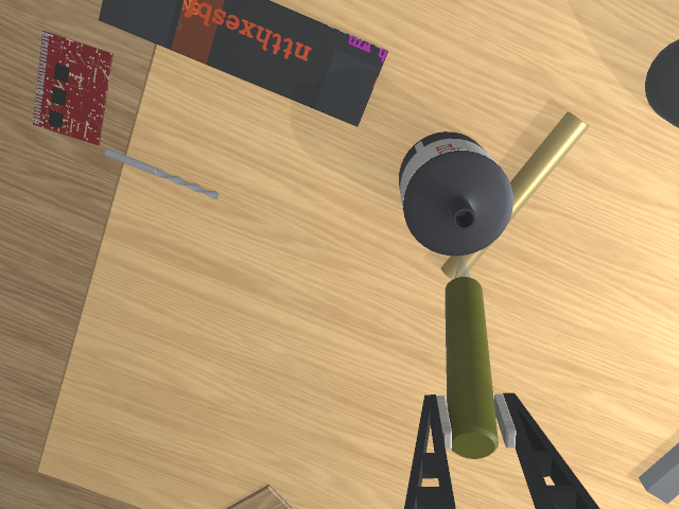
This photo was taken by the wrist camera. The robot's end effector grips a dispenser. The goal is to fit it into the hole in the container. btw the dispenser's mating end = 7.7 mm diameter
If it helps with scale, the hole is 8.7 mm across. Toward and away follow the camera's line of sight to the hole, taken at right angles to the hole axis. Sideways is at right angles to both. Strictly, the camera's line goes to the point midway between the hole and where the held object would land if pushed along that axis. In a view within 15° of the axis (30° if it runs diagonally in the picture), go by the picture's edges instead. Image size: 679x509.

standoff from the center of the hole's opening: 61.9 mm
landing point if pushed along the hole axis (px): (442, 210)
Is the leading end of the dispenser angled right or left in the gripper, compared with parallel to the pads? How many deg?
6 degrees right
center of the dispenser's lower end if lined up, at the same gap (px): (489, 270)
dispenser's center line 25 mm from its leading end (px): (464, 302)
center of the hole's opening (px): (464, 219)
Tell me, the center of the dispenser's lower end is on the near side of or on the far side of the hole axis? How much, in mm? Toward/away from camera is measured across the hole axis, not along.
8.6 mm to the near side
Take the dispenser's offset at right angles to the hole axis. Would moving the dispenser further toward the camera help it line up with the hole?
No
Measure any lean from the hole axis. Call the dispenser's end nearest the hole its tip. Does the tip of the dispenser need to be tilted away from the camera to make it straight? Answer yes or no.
yes
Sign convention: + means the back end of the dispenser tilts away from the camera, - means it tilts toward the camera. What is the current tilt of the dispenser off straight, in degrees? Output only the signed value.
+10
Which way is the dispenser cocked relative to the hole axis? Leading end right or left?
right
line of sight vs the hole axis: 20 degrees
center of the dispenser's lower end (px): (461, 259)
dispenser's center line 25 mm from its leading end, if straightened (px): (472, 287)
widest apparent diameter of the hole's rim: 19 px
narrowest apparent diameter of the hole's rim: 17 px
